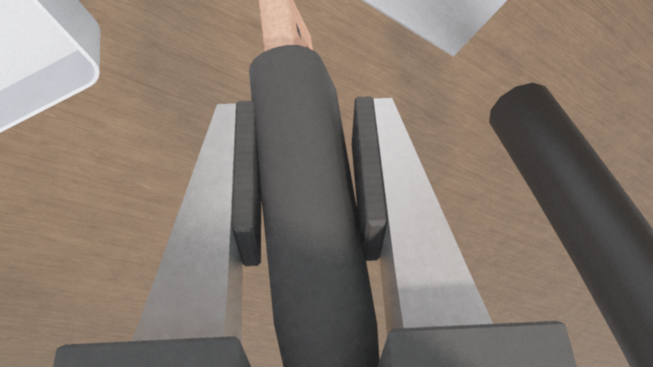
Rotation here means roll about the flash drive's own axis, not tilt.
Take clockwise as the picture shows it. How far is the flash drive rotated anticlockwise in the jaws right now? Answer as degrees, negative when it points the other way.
16.4
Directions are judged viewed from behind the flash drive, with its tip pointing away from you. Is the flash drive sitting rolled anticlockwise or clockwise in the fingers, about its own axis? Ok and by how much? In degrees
Anticlockwise, 16.4 degrees
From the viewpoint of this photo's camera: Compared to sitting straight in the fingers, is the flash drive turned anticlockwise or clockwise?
Anticlockwise
